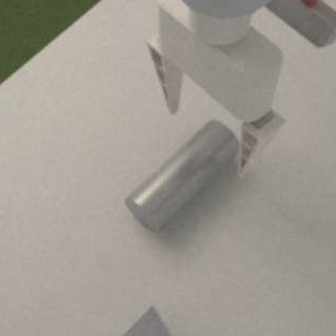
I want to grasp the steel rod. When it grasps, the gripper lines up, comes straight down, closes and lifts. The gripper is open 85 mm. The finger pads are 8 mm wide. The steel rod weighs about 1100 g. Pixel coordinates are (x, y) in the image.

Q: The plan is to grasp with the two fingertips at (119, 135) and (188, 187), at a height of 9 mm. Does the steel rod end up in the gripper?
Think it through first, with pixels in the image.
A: Way in: a finger hits the steel rod at (192, 169).
Answer: No
